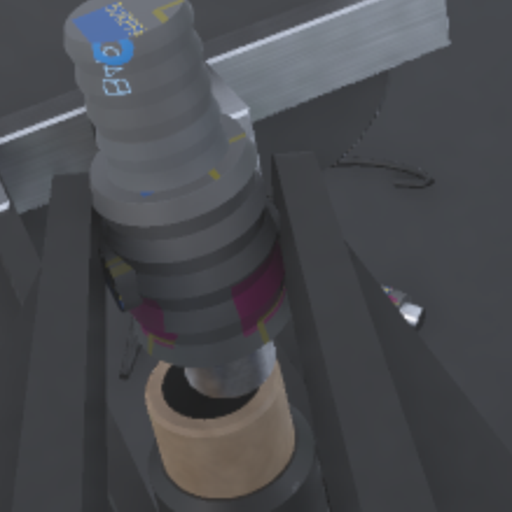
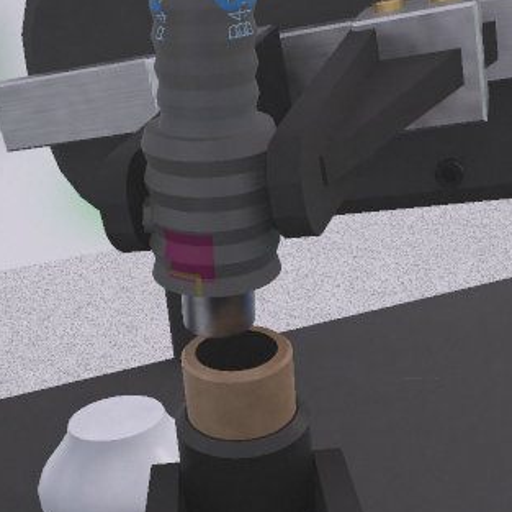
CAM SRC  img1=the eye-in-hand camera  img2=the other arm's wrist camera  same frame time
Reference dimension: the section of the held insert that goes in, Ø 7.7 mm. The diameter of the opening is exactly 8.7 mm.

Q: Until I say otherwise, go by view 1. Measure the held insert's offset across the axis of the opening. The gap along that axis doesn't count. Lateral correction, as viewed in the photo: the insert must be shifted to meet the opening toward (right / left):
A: Left
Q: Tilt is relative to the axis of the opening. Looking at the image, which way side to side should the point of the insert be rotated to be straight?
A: Left
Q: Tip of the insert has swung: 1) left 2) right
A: 2
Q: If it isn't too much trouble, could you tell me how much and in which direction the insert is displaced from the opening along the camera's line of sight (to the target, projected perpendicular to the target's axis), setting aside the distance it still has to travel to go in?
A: 1.6 mm toward the camera
